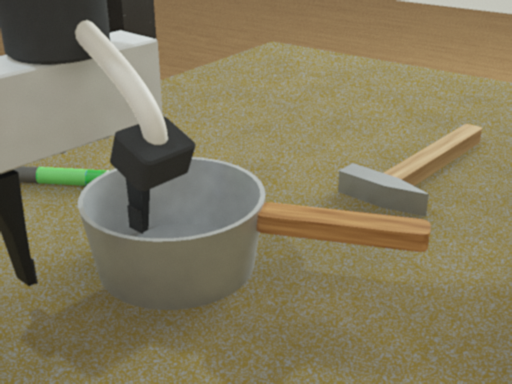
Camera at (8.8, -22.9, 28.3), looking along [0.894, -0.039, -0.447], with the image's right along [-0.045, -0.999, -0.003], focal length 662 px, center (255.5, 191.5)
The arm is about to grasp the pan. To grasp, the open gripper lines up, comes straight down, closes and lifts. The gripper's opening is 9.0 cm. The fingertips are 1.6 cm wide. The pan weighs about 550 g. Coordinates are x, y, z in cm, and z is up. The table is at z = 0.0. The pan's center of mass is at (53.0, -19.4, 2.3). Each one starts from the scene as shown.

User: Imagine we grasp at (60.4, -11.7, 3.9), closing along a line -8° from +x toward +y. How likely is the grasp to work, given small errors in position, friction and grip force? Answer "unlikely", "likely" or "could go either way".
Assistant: unlikely

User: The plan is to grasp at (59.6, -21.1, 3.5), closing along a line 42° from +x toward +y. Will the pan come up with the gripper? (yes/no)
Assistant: no
